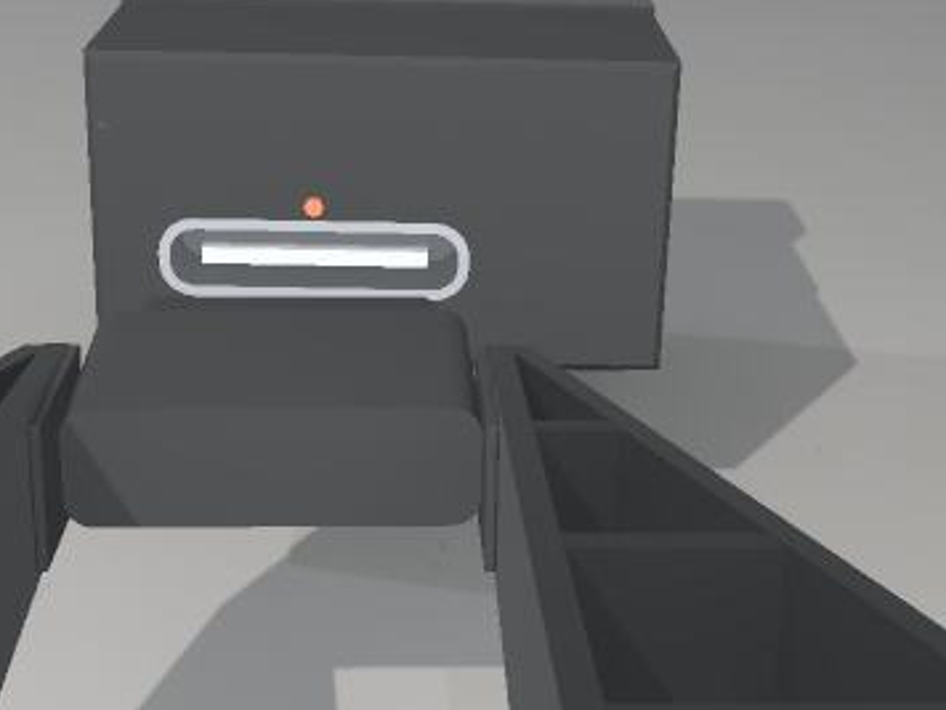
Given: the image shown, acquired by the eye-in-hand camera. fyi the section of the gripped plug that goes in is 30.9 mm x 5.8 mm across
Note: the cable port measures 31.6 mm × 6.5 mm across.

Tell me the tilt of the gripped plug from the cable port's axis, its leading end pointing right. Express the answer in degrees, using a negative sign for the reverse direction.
-2
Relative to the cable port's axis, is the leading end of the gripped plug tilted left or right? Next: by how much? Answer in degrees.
2 deg left
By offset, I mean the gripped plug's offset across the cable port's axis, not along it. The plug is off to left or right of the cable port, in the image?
Left
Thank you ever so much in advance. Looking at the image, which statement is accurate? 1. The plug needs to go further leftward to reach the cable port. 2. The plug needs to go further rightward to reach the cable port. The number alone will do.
2
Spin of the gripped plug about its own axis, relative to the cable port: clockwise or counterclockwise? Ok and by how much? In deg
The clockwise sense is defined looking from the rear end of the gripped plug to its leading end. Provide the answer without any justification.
1 deg counterclockwise
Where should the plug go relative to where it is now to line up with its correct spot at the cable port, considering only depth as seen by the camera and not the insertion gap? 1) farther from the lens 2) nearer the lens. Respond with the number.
2
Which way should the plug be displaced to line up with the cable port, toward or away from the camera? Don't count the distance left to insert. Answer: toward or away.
toward
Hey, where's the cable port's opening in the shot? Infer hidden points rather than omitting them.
[314, 259]
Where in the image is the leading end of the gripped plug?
[287, 322]
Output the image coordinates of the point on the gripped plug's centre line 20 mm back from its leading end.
[279, 400]
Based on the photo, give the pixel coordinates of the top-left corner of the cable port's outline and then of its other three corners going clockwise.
[169, 228], [458, 234], [456, 290], [171, 285]
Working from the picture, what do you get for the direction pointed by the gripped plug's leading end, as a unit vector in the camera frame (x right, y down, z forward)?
[-0.04, -0.39, 0.92]
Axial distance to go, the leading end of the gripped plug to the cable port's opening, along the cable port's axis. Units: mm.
18.6 mm
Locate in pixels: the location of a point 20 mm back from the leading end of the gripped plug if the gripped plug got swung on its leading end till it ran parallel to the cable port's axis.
[271, 398]
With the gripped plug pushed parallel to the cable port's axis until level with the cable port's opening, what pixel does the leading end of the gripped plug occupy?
[299, 264]
